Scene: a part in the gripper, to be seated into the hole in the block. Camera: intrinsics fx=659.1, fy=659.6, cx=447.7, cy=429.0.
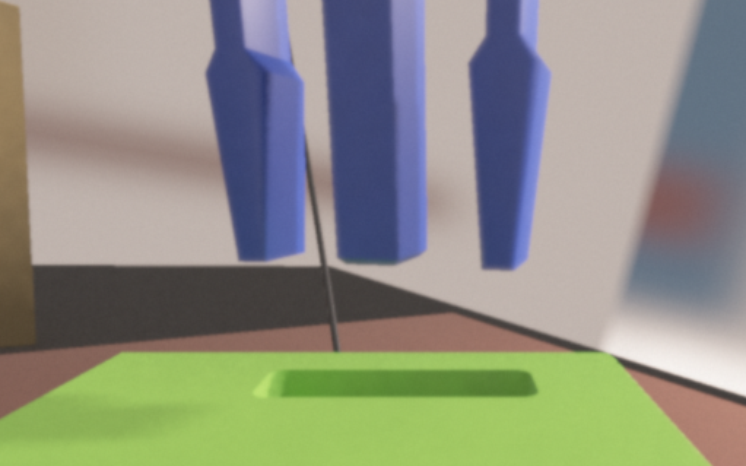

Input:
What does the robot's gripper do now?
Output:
Twist the part 14° counterclockwise, as seen from its tail end. Shift the part 0.8 mm right and 5.1 mm away from the camera. Then push it straight in.
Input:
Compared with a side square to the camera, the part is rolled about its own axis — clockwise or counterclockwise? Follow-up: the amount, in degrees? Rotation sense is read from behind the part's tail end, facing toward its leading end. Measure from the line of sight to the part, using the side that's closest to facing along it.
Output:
20° clockwise
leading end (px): (384, 260)
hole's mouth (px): (398, 382)
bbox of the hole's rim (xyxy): [248, 369, 541, 397]
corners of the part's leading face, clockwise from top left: (235, 261), (282, 251), (528, 258), (513, 271)
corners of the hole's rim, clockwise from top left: (273, 369), (529, 369), (541, 397), (248, 397)
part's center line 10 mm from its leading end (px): (379, 117)
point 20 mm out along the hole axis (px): (391, 142)
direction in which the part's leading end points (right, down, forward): [0.00, 0.93, 0.36]
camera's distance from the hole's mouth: 6.0 cm
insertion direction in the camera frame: [0.00, 0.93, 0.36]
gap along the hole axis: 11.5 mm
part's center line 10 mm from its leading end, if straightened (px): (379, 117)
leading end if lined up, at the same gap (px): (394, 252)
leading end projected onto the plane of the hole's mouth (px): (389, 400)
